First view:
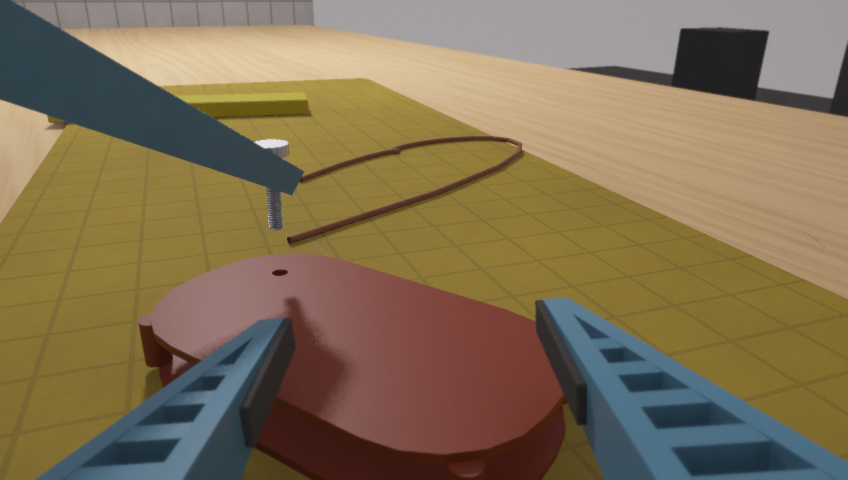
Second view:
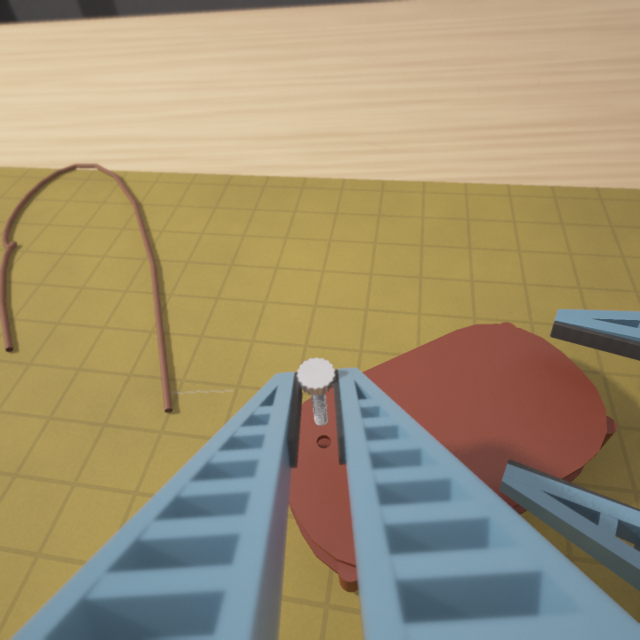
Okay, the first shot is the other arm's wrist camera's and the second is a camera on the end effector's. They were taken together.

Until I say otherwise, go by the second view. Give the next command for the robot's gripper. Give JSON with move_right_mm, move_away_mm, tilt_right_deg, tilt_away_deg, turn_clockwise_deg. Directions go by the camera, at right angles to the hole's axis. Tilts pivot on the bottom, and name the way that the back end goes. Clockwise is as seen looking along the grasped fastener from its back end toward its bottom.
{"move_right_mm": 0.0, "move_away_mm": 0.0, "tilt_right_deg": 0, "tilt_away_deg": 0, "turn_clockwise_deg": 0}
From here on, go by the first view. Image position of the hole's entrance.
(280,272)
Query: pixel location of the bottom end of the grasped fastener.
(276,228)
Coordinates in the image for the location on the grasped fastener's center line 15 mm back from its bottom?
(270,157)
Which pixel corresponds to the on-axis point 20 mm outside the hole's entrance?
(272,182)
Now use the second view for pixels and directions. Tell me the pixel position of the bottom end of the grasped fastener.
(321,419)
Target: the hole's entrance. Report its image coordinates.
(323,441)
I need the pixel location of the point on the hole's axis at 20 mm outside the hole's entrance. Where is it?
(318,395)
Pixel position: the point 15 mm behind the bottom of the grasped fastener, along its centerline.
(316,380)
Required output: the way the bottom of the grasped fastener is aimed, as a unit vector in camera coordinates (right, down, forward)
[0.06, 0.66, 0.75]
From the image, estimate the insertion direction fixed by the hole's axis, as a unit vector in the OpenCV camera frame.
[0.06, 0.66, 0.75]
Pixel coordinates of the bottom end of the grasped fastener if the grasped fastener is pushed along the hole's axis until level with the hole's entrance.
(323,441)
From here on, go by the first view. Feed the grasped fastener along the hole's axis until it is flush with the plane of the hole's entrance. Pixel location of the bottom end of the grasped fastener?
(279,272)
